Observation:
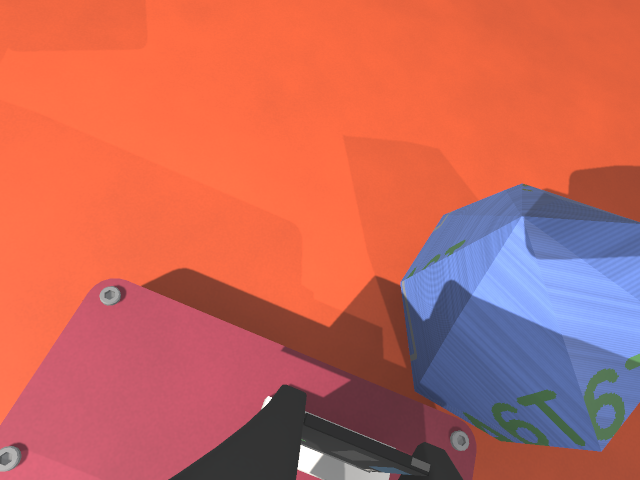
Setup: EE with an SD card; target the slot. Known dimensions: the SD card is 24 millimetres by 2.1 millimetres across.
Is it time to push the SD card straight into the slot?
Yes. It's lined up and straight, so guide it straight in.
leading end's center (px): [325, 448]
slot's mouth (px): [324, 448]
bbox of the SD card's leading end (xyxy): [276, 424, 372, 471]
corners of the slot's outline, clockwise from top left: [279, 423], [372, 461], [370, 473], [275, 434]
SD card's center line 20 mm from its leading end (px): [348, 446]
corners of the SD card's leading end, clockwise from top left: [280, 424], [372, 462], [370, 471], [276, 433]
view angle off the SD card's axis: 14°
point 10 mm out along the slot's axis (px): [335, 447]
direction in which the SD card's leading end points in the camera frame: [-0.22, 0.43, 0.88]
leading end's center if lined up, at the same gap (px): [324, 448]
